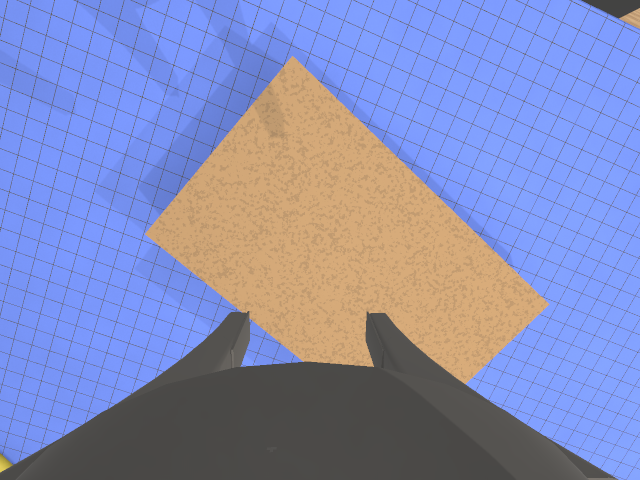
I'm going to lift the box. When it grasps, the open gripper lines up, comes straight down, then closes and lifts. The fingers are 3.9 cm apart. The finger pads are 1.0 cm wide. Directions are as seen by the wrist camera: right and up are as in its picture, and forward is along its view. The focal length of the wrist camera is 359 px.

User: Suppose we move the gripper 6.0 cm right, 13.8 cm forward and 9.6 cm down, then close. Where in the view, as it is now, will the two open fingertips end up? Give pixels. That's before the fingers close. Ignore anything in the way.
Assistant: (370, 412) and (424, 412)

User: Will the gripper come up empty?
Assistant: Yes.
